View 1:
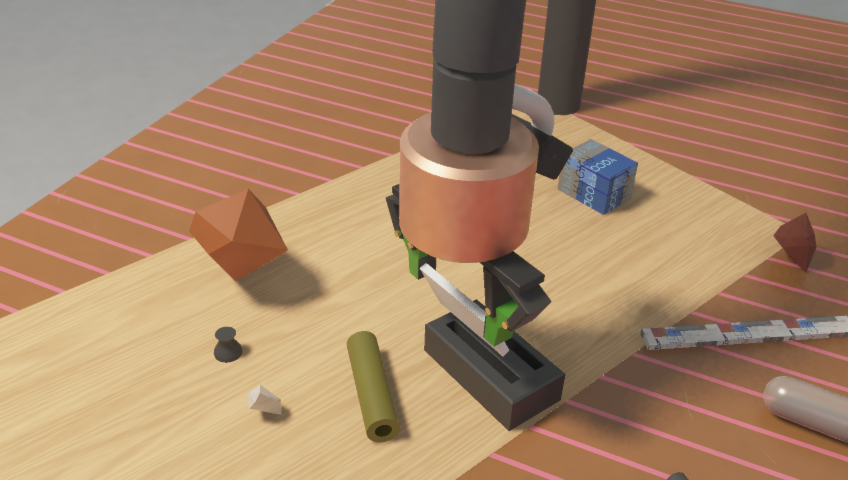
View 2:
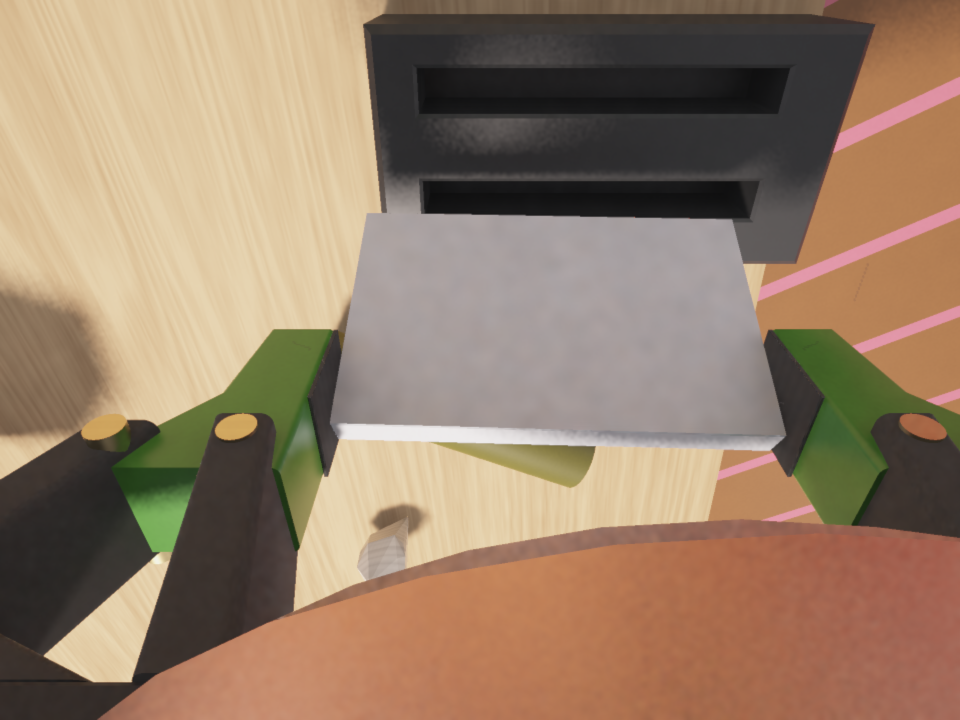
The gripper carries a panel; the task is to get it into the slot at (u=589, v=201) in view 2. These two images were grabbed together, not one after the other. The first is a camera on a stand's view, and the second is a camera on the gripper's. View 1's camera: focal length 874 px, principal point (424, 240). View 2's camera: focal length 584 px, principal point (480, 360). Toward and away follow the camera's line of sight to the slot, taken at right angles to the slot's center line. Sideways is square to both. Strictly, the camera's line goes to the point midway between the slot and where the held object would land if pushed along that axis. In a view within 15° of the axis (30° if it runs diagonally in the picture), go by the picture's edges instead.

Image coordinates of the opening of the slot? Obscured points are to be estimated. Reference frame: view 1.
(481, 350)
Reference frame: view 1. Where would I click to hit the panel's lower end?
(473, 326)
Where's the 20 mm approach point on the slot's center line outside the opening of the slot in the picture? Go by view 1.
(484, 327)
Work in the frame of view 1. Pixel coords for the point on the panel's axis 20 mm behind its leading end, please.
(464, 310)
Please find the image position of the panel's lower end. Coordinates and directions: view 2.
(546, 226)
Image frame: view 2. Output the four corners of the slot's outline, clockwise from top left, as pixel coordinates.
(422, 182), (761, 182), (751, 219), (424, 219)
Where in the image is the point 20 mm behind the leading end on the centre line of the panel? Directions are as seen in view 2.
(549, 314)
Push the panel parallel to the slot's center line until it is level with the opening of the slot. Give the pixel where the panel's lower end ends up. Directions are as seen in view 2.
(540, 200)
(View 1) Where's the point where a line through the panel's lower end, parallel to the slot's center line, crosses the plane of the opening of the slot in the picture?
(472, 341)
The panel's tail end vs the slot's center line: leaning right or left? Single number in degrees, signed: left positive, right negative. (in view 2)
11
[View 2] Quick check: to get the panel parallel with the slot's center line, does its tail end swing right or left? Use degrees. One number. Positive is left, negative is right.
-11
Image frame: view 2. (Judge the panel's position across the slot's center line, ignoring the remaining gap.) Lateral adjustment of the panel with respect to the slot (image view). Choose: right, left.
Right
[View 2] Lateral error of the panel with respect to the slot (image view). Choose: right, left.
Left
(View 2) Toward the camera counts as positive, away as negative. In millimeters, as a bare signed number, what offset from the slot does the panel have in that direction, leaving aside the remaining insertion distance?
4.1
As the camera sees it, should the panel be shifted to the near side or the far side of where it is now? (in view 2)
the far side
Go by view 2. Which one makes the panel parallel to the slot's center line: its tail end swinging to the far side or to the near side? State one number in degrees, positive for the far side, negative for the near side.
-23
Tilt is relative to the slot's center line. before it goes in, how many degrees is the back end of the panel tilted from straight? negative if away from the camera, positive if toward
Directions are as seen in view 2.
-23°
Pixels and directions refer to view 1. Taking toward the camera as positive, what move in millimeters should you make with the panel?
7.5 mm
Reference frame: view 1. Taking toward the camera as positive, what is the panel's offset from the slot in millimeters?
-7.5 mm
